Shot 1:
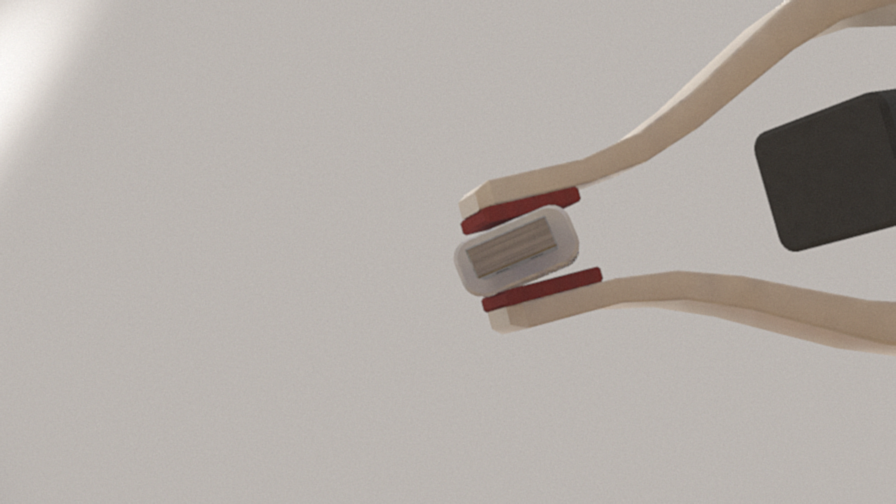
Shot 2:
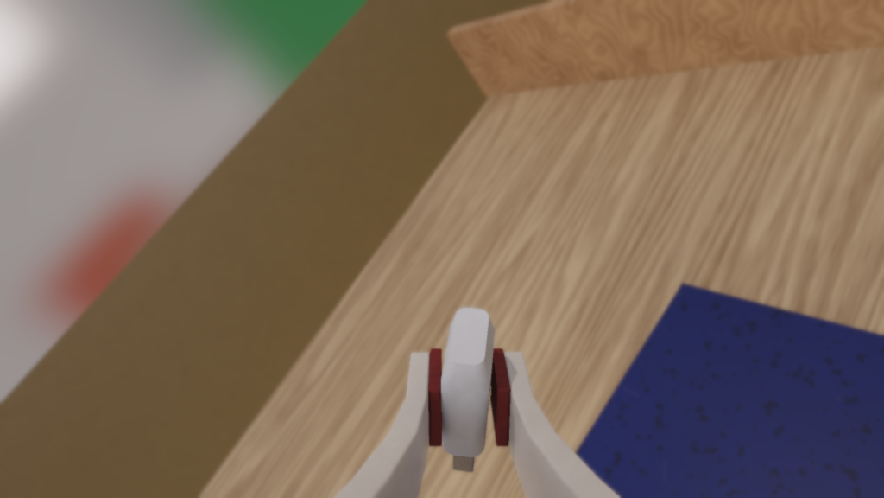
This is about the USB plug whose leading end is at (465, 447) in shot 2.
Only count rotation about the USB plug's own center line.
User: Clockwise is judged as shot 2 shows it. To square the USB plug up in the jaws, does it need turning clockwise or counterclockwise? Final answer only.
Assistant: Counterclockwise

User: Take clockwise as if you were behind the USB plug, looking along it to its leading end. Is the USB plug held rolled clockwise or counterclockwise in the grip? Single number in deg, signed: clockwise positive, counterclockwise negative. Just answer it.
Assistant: 8
